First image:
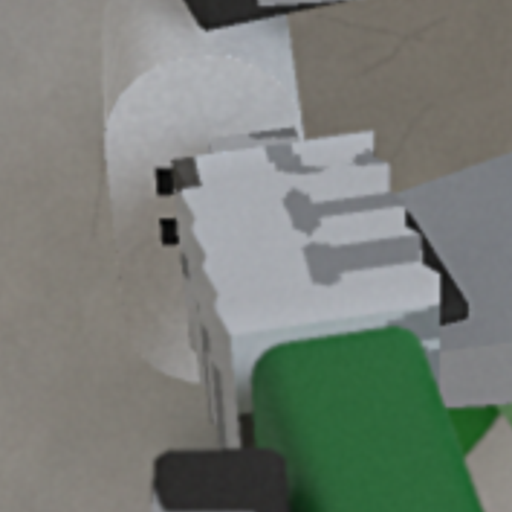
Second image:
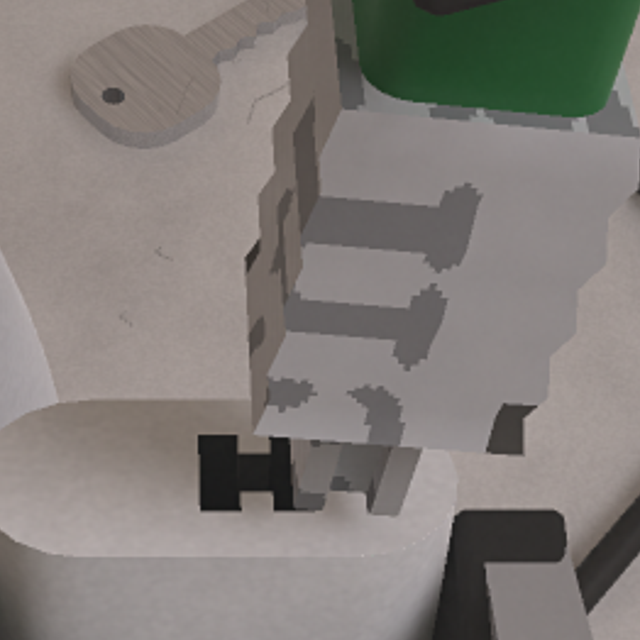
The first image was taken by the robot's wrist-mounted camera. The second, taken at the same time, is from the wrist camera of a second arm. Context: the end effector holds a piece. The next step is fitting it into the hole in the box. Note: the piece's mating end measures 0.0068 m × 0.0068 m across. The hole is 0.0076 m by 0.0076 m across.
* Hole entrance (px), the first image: (205, 204)
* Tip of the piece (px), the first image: (253, 170)
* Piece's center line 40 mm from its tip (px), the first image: (361, 475)
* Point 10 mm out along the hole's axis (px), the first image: (212, 282)
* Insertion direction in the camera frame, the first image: [-0.07, -0.73, 0.69]
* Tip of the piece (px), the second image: (342, 474)
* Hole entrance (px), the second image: (255, 472)
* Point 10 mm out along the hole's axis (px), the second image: (262, 356)
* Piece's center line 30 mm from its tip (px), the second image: (461, 89)
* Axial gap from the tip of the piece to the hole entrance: 3.4 mm
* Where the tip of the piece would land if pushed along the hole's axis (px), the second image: (338, 512)
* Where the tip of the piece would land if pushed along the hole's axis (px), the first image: (250, 144)
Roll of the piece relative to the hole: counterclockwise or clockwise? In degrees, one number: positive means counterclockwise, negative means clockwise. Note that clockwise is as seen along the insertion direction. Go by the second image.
0
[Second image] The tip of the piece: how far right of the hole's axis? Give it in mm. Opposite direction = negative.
5.7
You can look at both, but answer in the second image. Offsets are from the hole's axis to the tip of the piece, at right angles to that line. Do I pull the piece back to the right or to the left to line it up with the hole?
left
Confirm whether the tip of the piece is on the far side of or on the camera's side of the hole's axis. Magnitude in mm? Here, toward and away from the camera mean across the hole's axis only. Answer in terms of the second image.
Camera's side, 3.2 mm
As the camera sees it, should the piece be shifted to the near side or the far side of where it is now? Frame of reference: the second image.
the far side
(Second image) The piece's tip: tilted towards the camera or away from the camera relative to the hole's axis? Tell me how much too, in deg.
Away, 6 degrees
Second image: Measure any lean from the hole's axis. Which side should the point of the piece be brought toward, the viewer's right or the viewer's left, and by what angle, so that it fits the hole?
The viewer's right, 7°
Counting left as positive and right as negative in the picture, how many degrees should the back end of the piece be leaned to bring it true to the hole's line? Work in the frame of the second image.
7°
